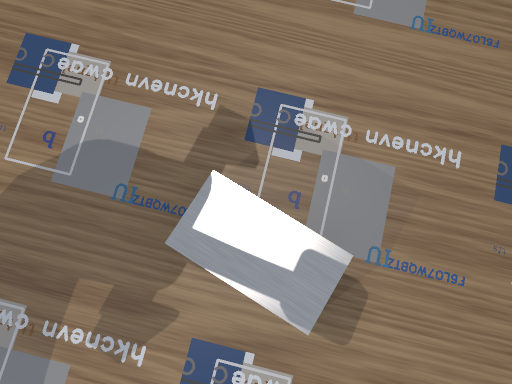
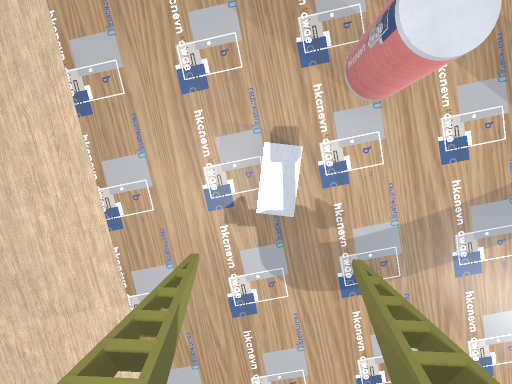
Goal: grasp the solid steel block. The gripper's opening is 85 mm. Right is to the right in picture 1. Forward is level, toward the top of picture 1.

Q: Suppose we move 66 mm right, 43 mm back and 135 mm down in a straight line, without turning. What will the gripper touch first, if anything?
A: Nothing
